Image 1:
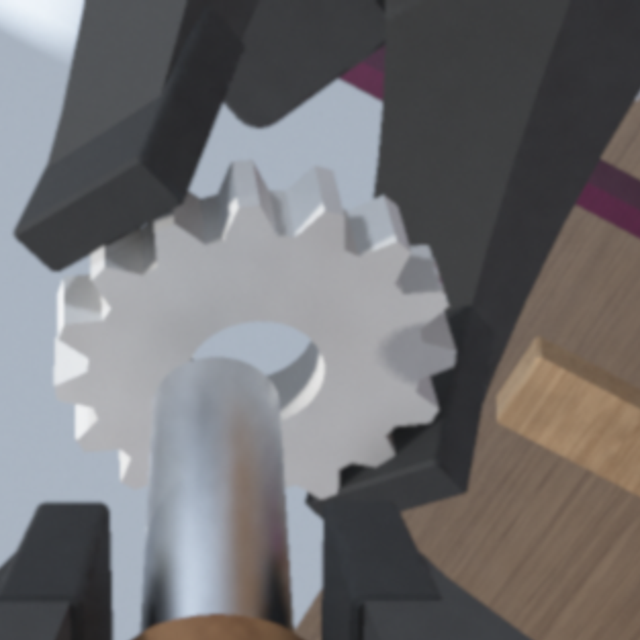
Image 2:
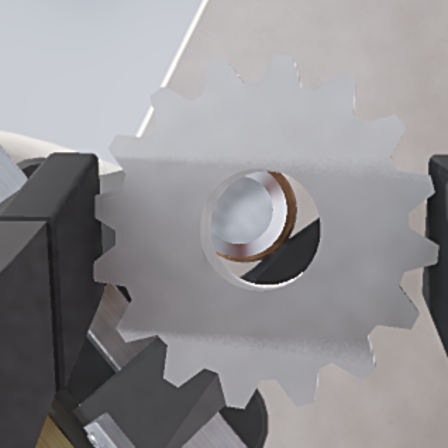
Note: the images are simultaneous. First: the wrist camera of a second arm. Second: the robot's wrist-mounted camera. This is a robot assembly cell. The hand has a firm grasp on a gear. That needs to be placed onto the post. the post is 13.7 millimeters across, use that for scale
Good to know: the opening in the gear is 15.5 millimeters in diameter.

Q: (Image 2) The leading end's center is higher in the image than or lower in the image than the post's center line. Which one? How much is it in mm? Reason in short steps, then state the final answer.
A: Leading end at (266, 228), post at (239, 209)
Gap along the axis ≈ 5.8 mm
Pushed straight on, it lands at (266, 227)
Its miss has a component of 17.4 px down in the image
Scale that way ≈ 7.04 px/mm
Offset = 17.4 / 7.04 = 2.5 mm
Answer: Lower, 2.5 mm
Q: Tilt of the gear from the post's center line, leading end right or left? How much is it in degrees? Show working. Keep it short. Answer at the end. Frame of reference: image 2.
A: Leading end at (266, 228)
10 mm back along its center line: (258, 229)
If it were straight, that would be at (266, 229)
The difference has a component of 8.5 px left
At about 7.98 px/mm, that's 8.5 / 7.98 = 1.1 mm
Its tail end leans asin(1.1 / 10) = 6° that way, so its leading end points right
Answer: Right, 6°
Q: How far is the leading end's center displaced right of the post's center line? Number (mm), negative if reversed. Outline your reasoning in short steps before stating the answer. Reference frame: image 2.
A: Leading end at (266, 228), post at (239, 209)
Gap along the axis ≈ 5.8 mm
Pushed straight on, it lands at (266, 227)
Its miss has a component of 27.3 px right
Scale that way ≈ 7.01 px/mm
Offset = 27.3 / 7.01 = 3.9 mm
Answer: 3.9
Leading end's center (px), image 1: (255, 375)
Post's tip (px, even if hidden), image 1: (216, 397)
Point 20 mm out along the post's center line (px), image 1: (215, 295)
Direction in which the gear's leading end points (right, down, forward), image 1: [0.06, 0.72, -0.69]
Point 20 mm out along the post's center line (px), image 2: (234, 209)
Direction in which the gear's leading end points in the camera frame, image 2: [0.11, 0.08, 0.99]
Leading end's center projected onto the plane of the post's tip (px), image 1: (256, 407)
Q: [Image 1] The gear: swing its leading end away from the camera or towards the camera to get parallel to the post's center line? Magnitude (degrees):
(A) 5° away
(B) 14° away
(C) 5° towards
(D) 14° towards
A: C
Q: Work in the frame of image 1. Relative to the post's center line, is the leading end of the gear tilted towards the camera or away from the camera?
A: Away
